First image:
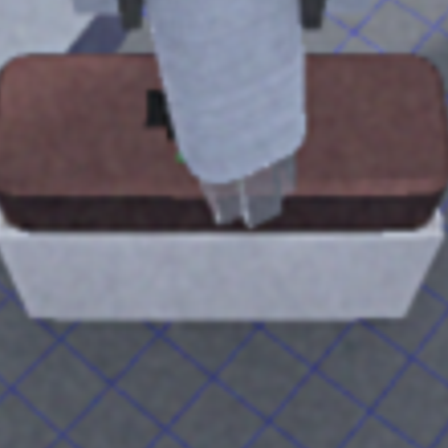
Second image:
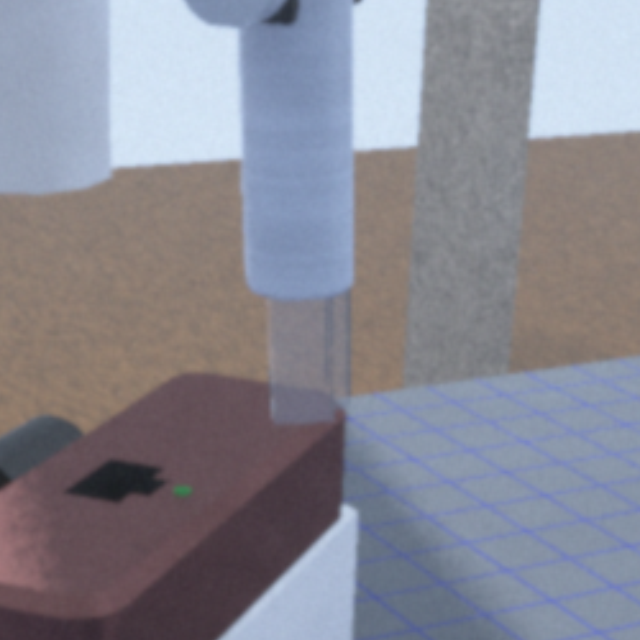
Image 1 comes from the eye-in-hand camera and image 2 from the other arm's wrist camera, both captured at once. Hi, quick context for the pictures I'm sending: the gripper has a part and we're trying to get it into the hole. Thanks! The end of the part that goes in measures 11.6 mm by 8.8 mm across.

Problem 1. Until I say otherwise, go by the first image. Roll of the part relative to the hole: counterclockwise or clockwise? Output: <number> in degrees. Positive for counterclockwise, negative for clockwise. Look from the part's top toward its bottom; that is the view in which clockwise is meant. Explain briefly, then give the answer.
Across its bottom, its midline runs from (211, 207) to (285, 172)
Matched to the hole, that would run from (207, 191) to (289, 187)
So it's rolled about 25° counterclockwise
=> +25

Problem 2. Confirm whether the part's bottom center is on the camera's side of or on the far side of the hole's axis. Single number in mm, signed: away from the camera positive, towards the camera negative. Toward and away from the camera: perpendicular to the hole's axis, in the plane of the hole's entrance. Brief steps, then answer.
The first image: bottom at (248, 189), hole at (184, 108)
The second image: bottom at (300, 403), hole at (114, 480)
Let g be the gap along the axis, d the offset away from the first image's camera, and s the offset to the right in the first image
s ≈ 9.6 mm
In the first image it looks -11.7 mm out along the axis: 0.51 g + 0.86 d - 0.05 s = -11.7
In the second image it looks 8.6 mm out along the axis: 0.93 g + 0.17 d + 0.32 s = 8.6
Solving: g = 9.3 mm, d = -18.6 mm
=> -18.6

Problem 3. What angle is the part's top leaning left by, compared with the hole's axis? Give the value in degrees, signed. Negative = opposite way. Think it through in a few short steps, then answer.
Bottom at (248, 189)
30 mm back along its center line: (233, 70)
If it were straight, that would be at (256, 73)
The difference has a component of 23.8 px left
At about 8.67 px/mm, that's 23.8 / 8.67 = 2.7 mm
Its top leans asin(2.7 / 30) = 5° that way, so its bottom points right
=> +5

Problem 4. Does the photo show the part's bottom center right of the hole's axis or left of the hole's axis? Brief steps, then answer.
Bottom at (248, 189), hole at (184, 108)
Gap along the axis ≈ 9.3 mm
Pushed straight in, it lands at (246, 217)
Its miss has a component of 63.0 px right
Scale that way ≈ 6.58 px/mm
Offset = 63.0 / 6.58 = 9.6 mm
=> right

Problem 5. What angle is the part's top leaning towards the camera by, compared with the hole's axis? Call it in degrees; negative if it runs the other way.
-1
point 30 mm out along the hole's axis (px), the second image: (111, 218)
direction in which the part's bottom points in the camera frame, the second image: [0.01, 0.86, 0.51]
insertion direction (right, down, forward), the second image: [-0.04, 0.90, 0.44]
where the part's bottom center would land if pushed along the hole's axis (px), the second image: (297, 480)
